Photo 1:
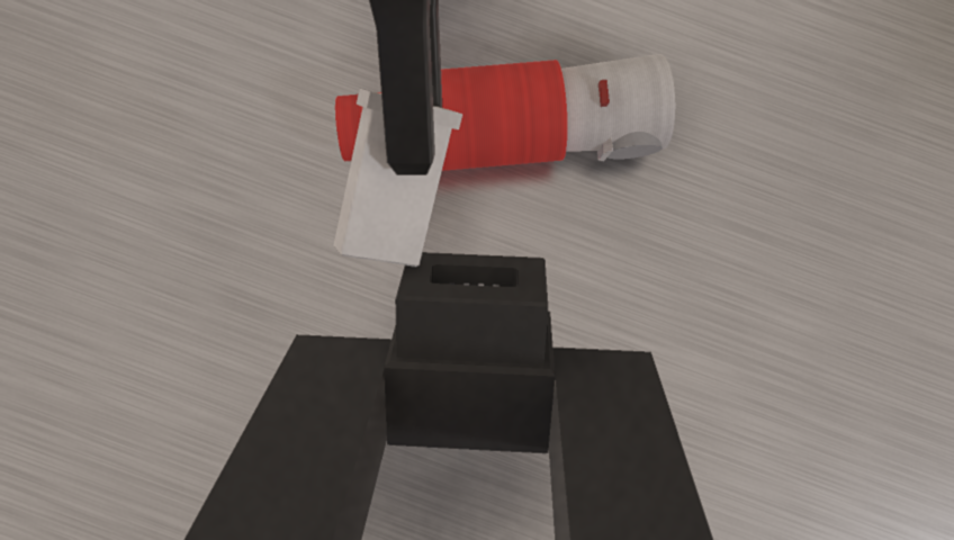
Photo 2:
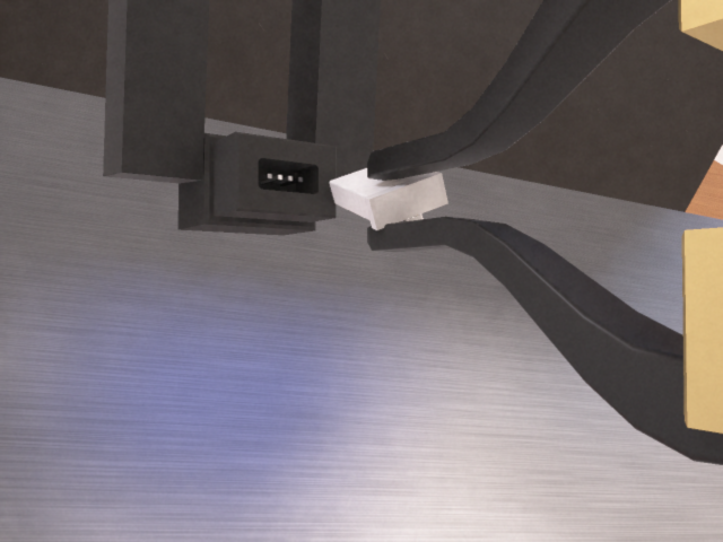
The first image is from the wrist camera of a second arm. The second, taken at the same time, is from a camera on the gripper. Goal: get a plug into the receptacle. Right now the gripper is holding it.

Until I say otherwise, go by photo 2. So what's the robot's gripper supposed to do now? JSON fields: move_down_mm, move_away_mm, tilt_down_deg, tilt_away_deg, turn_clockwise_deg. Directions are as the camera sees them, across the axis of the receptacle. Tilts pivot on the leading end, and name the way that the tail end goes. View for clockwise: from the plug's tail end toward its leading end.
{"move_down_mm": -4.2, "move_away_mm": -12.6, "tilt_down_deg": -12, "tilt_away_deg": 17, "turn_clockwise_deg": 24}

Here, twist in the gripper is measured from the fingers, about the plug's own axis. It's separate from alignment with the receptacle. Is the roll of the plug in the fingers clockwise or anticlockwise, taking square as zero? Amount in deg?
Anticlockwise, 22.0°
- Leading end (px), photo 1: (376, 257)
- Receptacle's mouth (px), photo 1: (474, 275)
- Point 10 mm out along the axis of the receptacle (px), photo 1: (476, 207)
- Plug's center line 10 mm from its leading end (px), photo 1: (392, 184)
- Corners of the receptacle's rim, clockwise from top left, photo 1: (432, 264), (518, 268), (518, 287), (428, 283)
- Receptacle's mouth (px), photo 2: (289, 176)
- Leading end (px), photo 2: (359, 183)
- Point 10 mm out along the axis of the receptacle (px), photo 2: (319, 167)
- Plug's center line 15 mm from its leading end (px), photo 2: (393, 195)
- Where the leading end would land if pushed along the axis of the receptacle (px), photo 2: (353, 184)
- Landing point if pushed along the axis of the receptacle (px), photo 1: (376, 270)

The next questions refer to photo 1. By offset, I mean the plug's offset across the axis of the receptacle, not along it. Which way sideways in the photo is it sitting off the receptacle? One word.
left

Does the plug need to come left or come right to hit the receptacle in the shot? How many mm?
Right, 13.1 mm

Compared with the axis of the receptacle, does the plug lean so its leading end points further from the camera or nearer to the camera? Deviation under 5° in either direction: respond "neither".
Nearer

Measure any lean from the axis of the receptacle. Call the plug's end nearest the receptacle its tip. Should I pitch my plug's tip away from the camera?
Yes.
